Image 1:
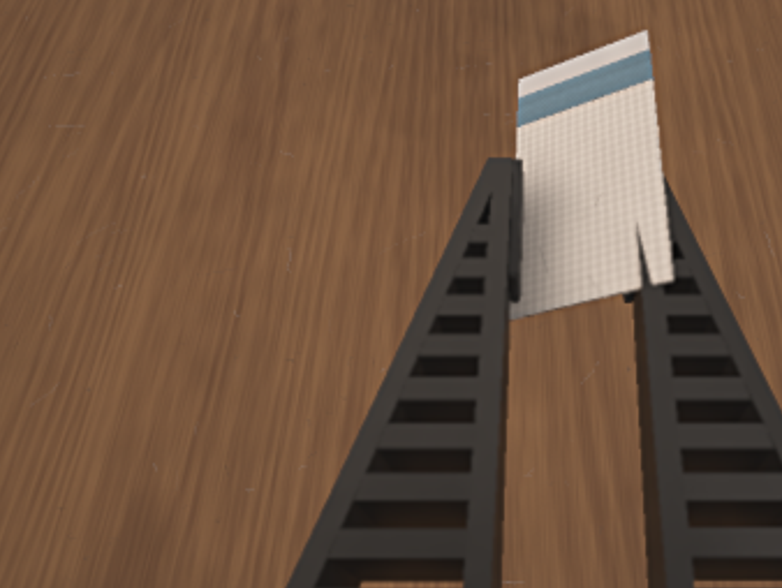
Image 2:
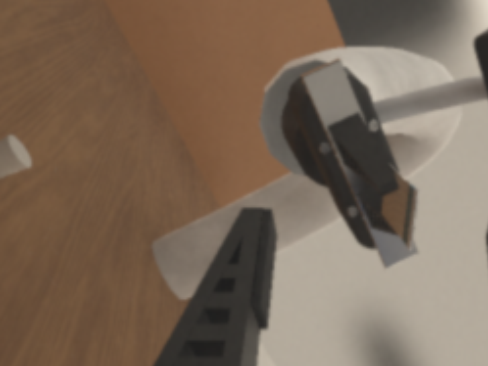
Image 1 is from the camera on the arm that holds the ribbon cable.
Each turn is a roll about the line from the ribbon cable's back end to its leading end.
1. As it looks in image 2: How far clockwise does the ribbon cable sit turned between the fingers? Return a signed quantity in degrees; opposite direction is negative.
28

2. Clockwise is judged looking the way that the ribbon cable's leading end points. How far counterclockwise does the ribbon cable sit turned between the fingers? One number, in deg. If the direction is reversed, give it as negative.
28

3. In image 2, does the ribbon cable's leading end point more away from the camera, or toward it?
toward
